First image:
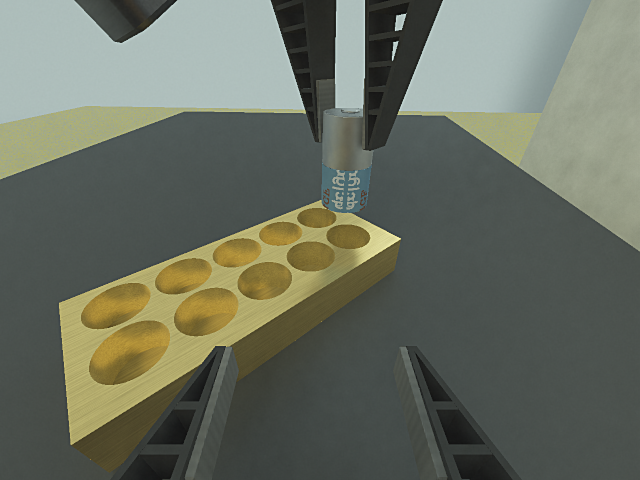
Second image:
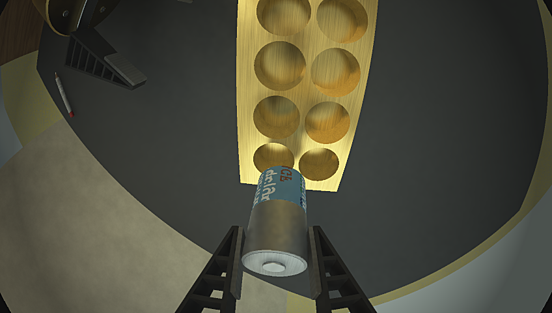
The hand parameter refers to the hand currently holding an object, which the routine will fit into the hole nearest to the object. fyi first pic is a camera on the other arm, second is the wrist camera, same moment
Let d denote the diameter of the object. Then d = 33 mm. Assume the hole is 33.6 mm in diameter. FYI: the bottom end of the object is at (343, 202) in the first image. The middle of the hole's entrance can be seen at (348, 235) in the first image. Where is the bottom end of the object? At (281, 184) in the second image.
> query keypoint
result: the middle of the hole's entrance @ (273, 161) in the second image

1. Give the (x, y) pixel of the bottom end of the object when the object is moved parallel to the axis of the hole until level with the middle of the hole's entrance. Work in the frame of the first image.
(342, 230)

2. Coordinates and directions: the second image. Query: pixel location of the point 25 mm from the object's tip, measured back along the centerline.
(279, 211)

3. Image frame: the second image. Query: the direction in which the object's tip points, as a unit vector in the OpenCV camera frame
[0.08, -0.55, 0.83]

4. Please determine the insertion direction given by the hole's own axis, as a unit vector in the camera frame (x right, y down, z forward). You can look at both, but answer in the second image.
[0.09, -0.54, 0.84]

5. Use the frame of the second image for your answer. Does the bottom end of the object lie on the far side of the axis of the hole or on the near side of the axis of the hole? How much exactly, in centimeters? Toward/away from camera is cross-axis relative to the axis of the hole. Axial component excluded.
0.1 cm to the far side

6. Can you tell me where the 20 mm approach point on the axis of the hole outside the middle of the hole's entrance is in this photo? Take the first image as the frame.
(349, 212)

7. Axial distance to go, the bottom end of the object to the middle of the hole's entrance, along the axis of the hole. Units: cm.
2.5 cm

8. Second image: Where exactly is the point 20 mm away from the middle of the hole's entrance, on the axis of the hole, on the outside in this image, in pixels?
(271, 176)

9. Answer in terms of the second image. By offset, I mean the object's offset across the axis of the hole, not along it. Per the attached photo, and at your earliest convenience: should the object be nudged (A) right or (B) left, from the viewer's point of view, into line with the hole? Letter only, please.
B

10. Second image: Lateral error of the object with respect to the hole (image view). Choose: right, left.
Right

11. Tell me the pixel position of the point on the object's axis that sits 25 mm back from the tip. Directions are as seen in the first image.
(346, 169)

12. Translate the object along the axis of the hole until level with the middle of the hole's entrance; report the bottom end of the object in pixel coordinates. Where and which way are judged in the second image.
(283, 163)
